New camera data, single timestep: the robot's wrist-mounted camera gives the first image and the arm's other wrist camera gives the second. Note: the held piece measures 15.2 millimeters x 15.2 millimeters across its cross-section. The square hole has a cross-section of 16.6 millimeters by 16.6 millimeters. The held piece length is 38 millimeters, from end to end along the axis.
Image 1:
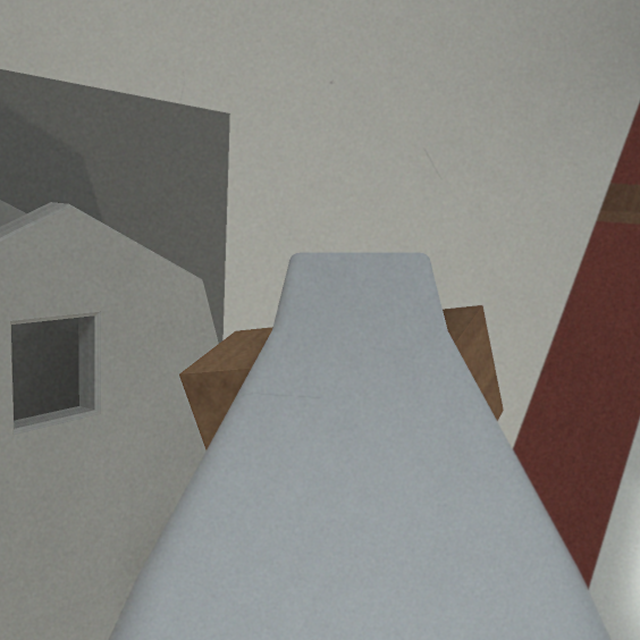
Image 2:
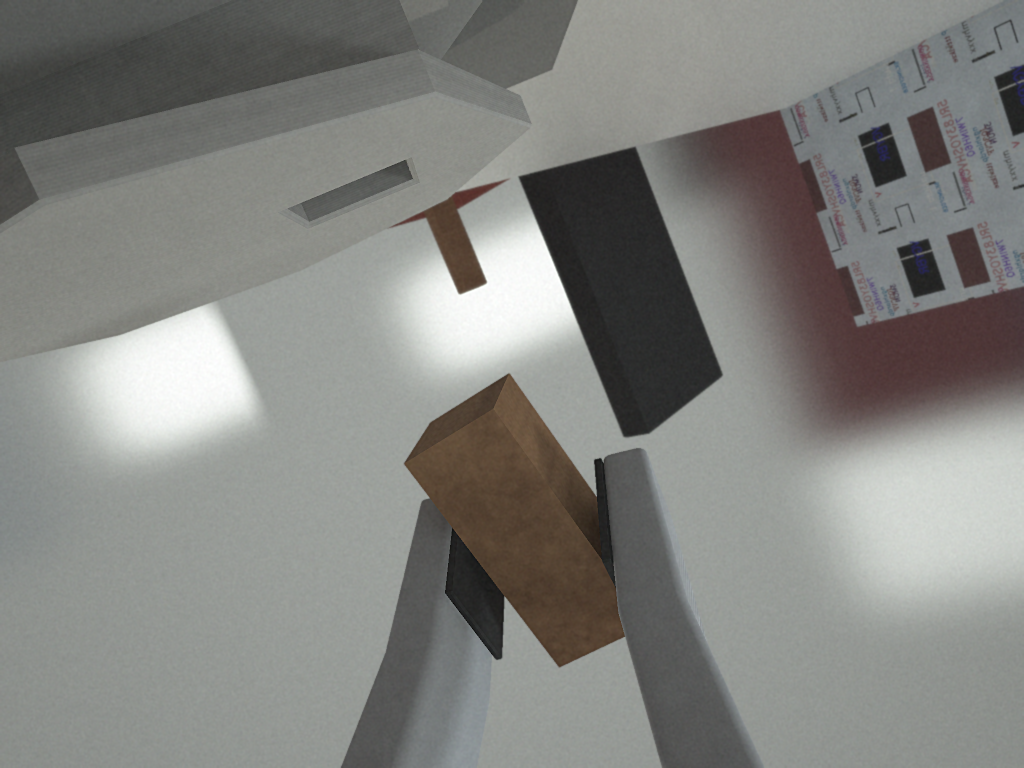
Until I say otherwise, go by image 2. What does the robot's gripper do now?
Tilt the held piece's tail end 13° to the left and 4° nearer to the camera, pivoting on its tip. Turn it 17° clockwise, as seen from its tail end. Shift the held piece 1.1 mm to the left and 1.0 mm nearer to the camera. Then guide it straight in.
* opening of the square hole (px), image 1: [58, 370]
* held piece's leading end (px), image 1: [224, 399]
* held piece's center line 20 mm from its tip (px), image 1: [347, 391]
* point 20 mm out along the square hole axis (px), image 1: [149, 391]
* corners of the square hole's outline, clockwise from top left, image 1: [14, 325], [97, 316], [97, 410], [17, 429]
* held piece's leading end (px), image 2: [458, 416]
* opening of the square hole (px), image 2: [355, 196]
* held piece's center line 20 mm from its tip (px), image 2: [536, 522]
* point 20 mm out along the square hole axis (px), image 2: [413, 331]
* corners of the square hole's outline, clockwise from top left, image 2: [284, 211], [406, 160], [415, 183], [311, 226]
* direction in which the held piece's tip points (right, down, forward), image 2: [-0.57, -0.80, -0.19]
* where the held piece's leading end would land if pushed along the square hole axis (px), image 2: [363, 194]
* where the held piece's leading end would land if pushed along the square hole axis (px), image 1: [63, 363]
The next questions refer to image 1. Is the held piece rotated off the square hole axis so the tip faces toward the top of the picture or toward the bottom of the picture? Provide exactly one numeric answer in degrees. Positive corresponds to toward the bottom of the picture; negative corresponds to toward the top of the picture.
+13
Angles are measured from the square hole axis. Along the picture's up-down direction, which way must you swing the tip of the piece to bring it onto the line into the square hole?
Upward
